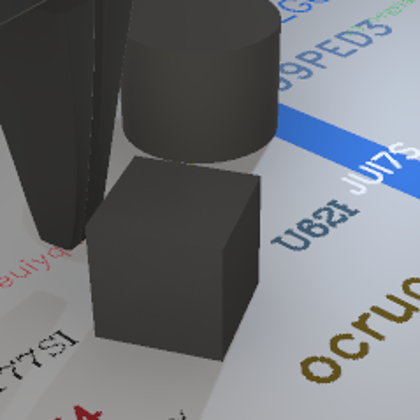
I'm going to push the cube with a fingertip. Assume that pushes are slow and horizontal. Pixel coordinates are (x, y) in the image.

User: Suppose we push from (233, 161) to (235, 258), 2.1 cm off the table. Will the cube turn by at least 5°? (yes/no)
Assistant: yes

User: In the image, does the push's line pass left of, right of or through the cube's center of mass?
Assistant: Right of it

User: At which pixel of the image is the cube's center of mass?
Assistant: (177, 256)
